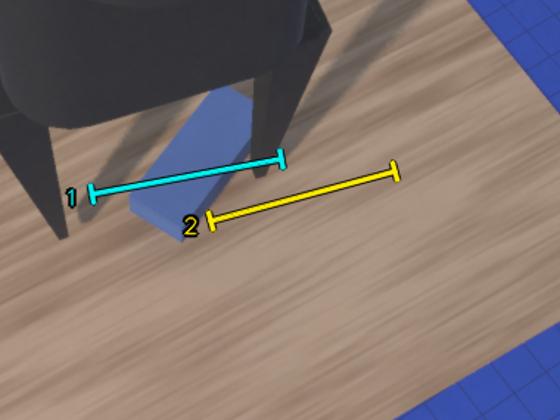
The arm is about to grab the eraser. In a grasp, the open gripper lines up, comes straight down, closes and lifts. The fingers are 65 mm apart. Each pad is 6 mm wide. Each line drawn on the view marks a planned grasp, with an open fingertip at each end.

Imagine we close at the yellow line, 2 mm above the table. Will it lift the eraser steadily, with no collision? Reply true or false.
false
